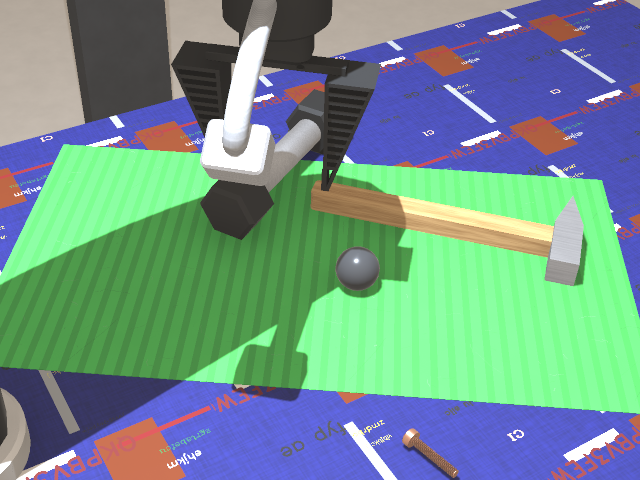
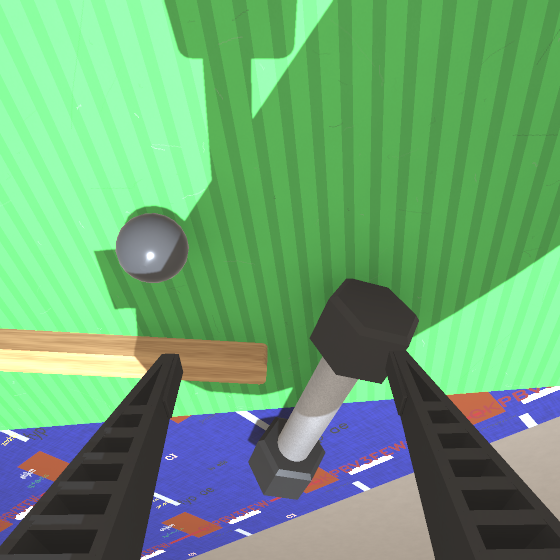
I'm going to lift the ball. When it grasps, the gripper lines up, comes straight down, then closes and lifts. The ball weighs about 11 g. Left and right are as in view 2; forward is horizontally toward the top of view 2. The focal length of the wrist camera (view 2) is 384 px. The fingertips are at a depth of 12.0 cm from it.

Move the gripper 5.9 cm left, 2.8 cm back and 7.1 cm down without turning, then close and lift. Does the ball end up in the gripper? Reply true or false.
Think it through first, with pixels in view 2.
Open fingertips: (100, 292) and (227, 290)
Their height above the table: 1.9 cm
Way in: clear.
Between the pads: nothing. They close 0.4 cm to the side of it.
Answer: false

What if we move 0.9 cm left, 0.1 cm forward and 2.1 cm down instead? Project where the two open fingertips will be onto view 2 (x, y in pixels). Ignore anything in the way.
(166, 315) and (346, 312)

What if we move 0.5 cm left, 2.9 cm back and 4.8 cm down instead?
(201, 326) and (341, 324)

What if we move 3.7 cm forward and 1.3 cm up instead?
(144, 298) and (427, 294)

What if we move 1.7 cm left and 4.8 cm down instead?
(163, 273) and (318, 270)
